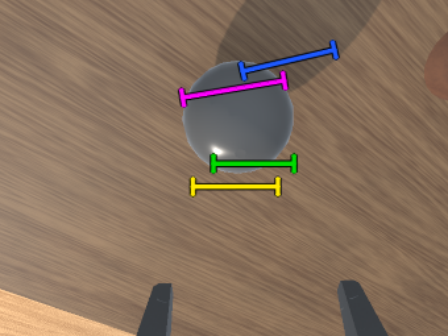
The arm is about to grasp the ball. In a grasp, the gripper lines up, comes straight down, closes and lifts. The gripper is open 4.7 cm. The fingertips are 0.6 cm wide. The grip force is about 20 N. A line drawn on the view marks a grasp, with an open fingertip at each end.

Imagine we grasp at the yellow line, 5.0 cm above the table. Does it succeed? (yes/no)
no
